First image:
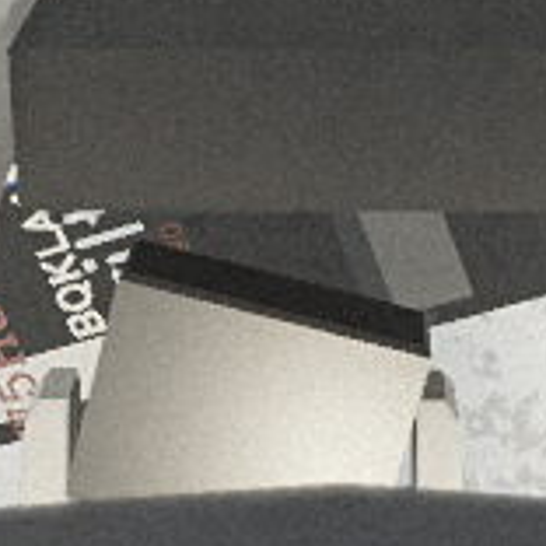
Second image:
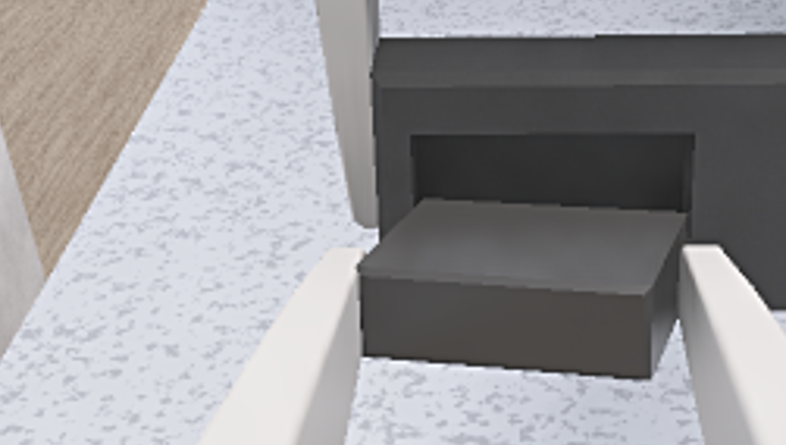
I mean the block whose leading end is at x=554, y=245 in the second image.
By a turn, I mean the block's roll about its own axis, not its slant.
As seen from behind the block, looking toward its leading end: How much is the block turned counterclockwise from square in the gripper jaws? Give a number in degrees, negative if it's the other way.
1
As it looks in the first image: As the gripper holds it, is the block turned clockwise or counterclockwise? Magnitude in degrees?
Clockwise, 1°
